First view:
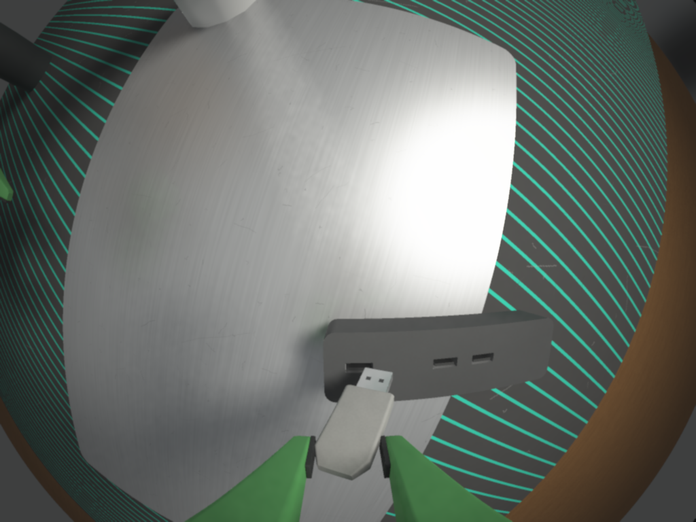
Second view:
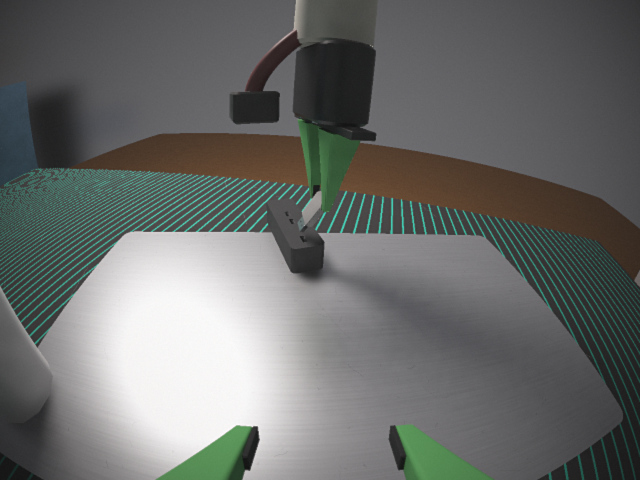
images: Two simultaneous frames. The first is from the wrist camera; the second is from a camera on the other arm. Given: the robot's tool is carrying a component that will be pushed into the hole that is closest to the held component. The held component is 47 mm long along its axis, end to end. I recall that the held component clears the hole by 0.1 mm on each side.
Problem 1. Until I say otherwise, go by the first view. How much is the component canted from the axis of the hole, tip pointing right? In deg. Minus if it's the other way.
25.4

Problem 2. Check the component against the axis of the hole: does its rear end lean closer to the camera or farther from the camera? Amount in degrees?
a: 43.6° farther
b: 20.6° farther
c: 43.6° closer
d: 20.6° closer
b

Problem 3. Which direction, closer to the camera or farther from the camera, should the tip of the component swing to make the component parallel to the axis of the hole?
farther

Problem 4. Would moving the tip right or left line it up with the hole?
left

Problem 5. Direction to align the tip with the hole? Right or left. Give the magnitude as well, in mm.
left, 7.8 mm
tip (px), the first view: [378, 373]
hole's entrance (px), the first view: [359, 367]
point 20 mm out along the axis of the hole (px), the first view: [361, 387]
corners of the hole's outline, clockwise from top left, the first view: [345, 363], [373, 362], [372, 372], [345, 372]
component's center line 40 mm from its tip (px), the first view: [342, 455]
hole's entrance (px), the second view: [303, 238]
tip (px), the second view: [300, 227]
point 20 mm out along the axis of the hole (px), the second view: [303, 220]
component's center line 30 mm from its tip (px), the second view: [316, 207]
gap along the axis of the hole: 8.9 mm
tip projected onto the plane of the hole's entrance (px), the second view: [300, 235]
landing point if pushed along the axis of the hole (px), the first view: [376, 365]
